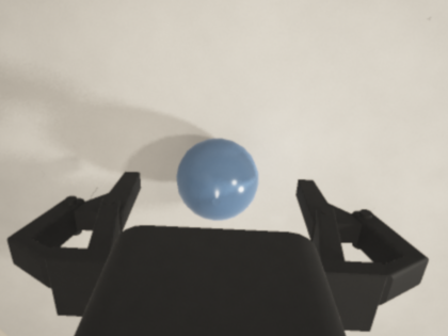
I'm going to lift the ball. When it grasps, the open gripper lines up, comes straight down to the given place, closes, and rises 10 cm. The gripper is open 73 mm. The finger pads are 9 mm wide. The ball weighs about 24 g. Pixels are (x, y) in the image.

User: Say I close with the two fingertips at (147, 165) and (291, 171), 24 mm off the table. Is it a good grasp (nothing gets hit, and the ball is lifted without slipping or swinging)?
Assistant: Yes.
